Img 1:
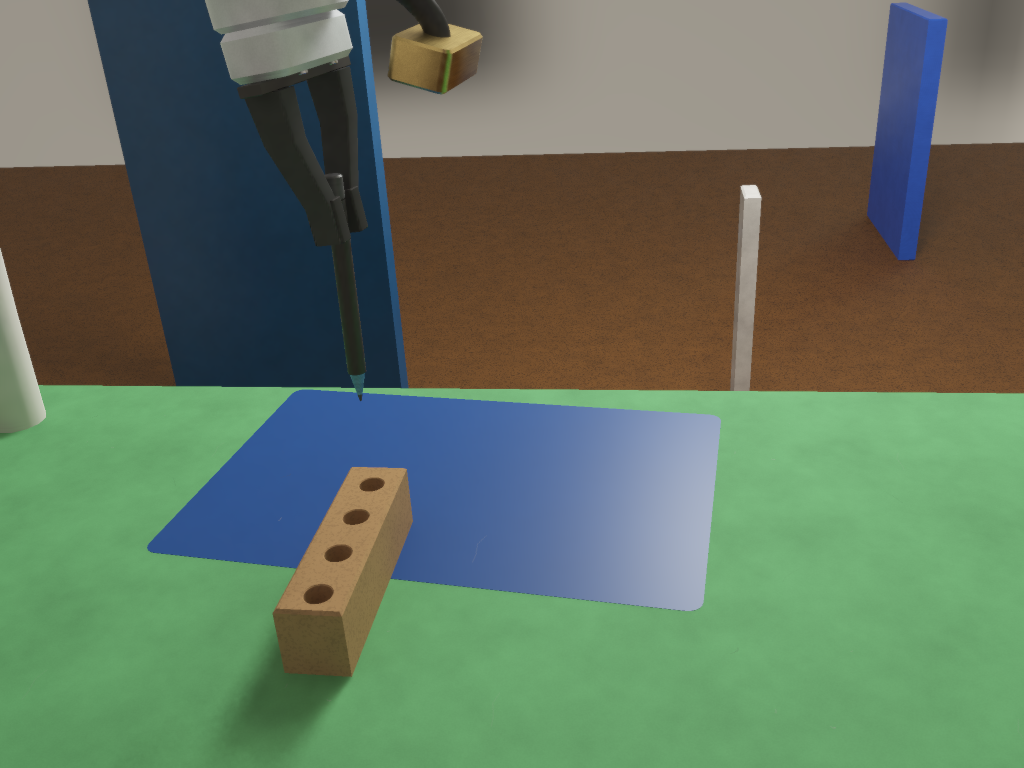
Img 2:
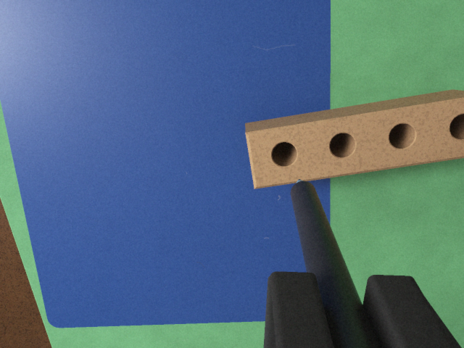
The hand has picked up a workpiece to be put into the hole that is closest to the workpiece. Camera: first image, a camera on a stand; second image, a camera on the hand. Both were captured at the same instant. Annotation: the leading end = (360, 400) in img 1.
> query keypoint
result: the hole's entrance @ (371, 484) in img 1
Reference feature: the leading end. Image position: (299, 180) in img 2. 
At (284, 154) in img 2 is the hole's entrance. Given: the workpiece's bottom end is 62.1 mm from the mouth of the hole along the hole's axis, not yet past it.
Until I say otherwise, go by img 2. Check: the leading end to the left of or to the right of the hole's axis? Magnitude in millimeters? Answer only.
1 mm right
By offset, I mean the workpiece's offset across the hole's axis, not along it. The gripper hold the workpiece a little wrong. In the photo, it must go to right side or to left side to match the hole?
Left side
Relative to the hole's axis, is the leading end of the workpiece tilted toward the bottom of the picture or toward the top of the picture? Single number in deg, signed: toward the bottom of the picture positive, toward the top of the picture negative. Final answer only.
-1
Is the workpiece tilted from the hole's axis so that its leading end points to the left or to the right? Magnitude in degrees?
3° right
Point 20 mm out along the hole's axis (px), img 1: (367, 457)
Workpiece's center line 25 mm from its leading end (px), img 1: (356, 363)
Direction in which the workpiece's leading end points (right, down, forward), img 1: [0.05, 0.92, 0.40]
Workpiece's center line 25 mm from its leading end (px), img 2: (304, 196)
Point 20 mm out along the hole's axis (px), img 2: (287, 161)
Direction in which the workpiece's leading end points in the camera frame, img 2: [0.08, -0.27, 0.96]
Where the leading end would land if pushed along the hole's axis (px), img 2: (286, 152)
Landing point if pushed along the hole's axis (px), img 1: (372, 485)
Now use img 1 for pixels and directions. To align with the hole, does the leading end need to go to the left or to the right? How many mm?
0 mm
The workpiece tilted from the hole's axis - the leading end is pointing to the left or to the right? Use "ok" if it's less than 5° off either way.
ok
